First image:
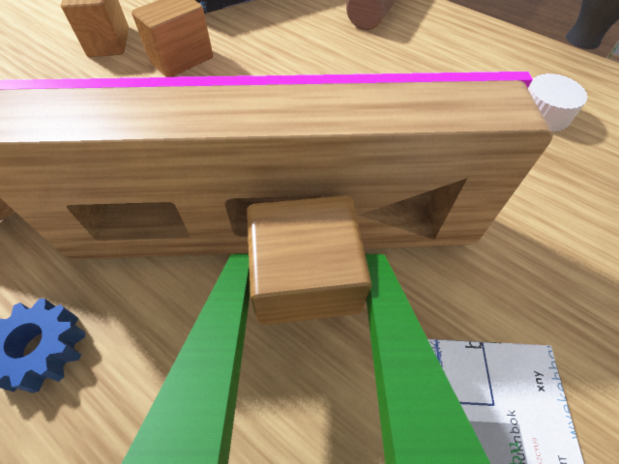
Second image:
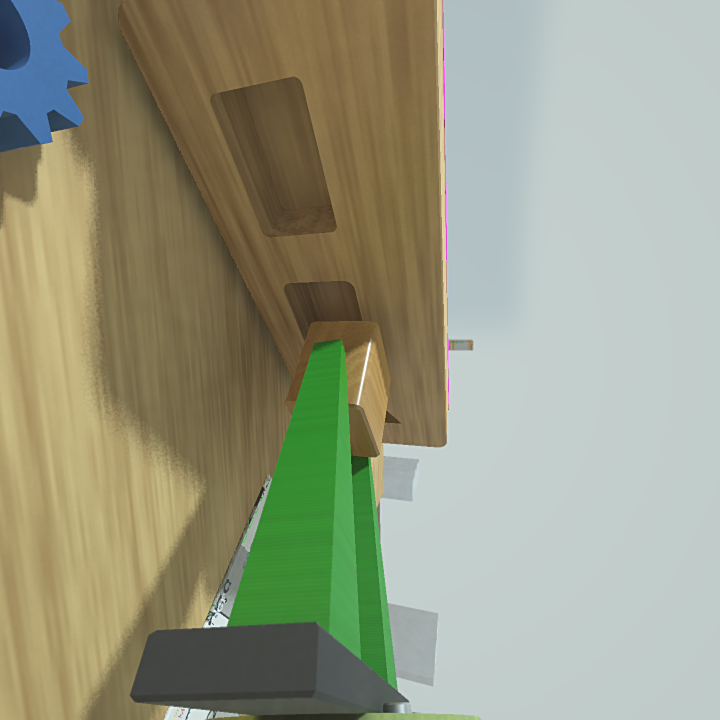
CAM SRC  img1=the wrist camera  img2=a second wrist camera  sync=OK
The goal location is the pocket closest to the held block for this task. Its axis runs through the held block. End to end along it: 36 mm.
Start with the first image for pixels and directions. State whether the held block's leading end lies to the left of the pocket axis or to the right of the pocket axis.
Right
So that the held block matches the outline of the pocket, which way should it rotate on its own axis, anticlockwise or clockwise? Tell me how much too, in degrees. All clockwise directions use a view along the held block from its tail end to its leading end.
0.0 deg
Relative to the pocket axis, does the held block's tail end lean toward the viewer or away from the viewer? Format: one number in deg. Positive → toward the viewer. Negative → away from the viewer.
0.3
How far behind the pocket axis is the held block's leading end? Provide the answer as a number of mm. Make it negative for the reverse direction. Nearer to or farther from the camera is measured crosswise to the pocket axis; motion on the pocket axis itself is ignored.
-10.5
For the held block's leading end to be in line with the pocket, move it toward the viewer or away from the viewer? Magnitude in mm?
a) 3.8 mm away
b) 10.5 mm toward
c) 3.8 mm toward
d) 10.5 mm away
d
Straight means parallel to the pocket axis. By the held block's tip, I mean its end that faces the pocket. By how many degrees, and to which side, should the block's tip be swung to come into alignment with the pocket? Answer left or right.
4.4 degrees, right
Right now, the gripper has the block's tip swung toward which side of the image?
Left
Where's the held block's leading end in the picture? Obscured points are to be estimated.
(300, 218)
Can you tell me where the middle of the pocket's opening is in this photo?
(277, 217)
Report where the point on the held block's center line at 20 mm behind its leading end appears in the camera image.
(306, 264)
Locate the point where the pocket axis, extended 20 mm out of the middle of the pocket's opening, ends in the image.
(277, 259)
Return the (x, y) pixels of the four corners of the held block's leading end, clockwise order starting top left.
(248, 204), (350, 194), (344, 231), (256, 240)
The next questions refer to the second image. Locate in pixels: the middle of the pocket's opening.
(328, 322)
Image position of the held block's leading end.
(353, 352)
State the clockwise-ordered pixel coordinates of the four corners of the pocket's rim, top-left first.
(280, 283), (352, 280), (370, 356), (310, 355)
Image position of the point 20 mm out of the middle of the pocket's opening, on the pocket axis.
(316, 358)
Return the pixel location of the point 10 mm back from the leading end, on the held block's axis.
(348, 372)
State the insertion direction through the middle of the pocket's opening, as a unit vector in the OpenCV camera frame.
[0.20, -0.74, 0.64]
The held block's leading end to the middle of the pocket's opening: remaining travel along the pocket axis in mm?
7.9 mm
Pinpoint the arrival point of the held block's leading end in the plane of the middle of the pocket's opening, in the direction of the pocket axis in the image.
(357, 338)
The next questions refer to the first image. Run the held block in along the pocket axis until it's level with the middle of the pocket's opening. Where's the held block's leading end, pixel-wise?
(299, 202)
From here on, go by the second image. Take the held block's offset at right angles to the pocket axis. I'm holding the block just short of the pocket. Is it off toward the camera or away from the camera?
It's off away from the camera.
